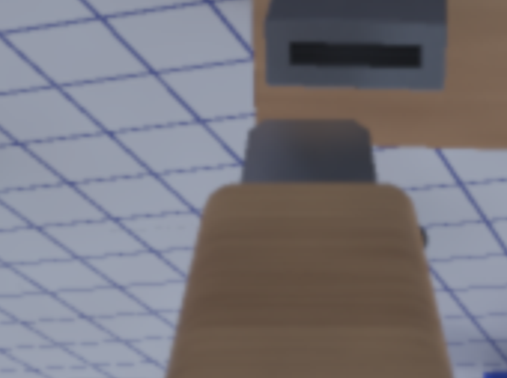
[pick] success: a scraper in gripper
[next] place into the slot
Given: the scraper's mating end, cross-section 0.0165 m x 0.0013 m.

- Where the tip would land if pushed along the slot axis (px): (312, 100)
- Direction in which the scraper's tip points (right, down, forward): [-0.01, -0.36, 0.93]
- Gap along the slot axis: 7.1 mm
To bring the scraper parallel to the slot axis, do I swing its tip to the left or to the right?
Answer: Right
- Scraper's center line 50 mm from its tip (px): (309, 224)
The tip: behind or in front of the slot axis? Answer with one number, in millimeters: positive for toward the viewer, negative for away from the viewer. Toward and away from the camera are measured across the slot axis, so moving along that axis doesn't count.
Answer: -7.9
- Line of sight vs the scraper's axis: 13.0°
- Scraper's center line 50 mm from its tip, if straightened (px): (276, 310)
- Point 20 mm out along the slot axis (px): (347, 115)
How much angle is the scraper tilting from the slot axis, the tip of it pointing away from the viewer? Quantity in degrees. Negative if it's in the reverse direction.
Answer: +12.6
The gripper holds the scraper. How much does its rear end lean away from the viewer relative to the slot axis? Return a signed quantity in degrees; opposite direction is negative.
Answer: -12.6
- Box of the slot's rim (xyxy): [288, 41, 422, 69]
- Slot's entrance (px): (355, 55)
